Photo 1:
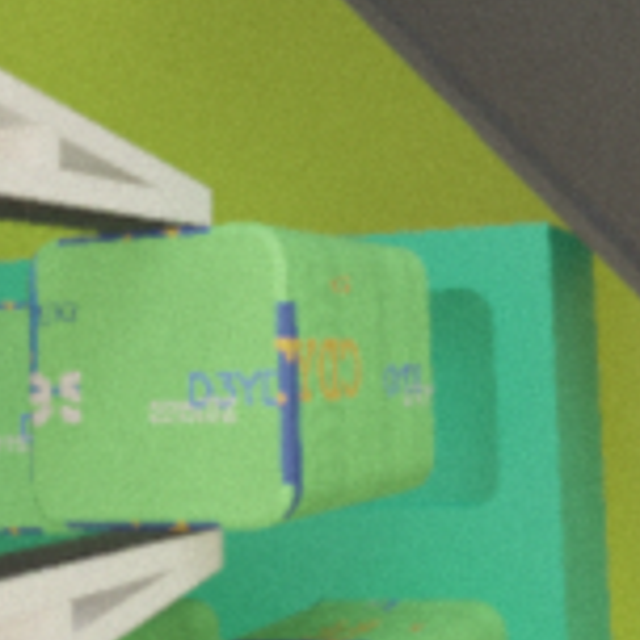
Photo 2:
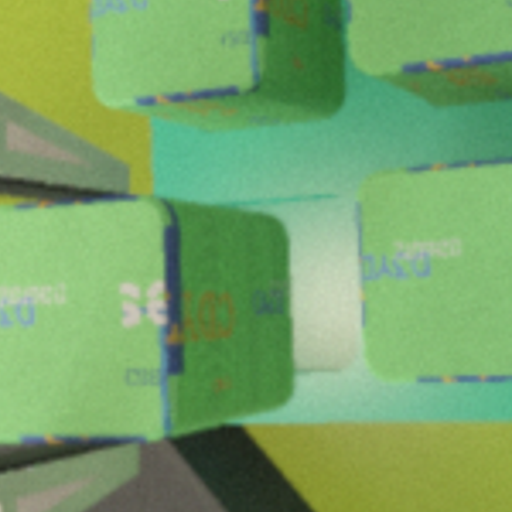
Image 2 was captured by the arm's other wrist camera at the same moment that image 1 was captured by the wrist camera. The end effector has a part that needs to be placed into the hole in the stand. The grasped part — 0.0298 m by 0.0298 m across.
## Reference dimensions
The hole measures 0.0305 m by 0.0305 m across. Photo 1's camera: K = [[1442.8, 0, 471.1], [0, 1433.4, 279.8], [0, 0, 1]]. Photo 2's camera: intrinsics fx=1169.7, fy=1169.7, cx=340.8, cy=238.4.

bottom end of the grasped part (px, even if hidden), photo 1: [321, 371]
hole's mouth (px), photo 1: [392, 400]
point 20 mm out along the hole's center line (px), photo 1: [338, 404]
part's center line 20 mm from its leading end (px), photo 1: [243, 375]
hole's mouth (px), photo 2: [273, 285]
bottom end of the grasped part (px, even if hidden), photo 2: [205, 314]
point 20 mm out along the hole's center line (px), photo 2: [218, 286]
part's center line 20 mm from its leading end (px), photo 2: [140, 317]
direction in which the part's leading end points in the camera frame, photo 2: [0.34, 0.04, 0.94]
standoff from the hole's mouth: 25.0 mm
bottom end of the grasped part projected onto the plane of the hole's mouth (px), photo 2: [275, 310]
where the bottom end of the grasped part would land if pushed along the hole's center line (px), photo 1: [391, 369]
